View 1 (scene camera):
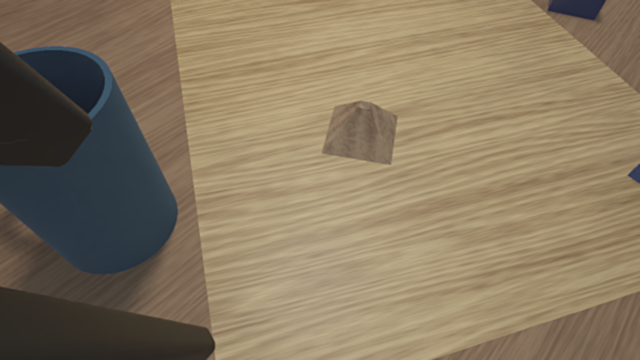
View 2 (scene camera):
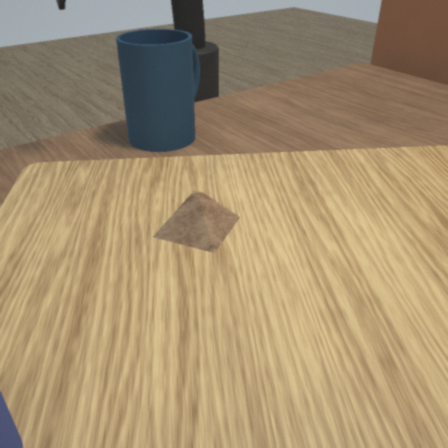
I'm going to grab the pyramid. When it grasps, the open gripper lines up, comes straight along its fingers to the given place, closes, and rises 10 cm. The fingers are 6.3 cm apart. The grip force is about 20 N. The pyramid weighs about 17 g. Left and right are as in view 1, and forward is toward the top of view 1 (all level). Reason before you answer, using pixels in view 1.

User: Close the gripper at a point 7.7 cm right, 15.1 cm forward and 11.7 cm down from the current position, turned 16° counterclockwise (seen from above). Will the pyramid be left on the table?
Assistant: Open fingertips: [328, 105] and [405, 145]
Their height above the table: 1.8 cm
Way in: clear.
The fingers overlap it by 0.9 cm from their tips.
They meet a corner or a slope.
That's too steep for friction to hold.
Answer: Yes
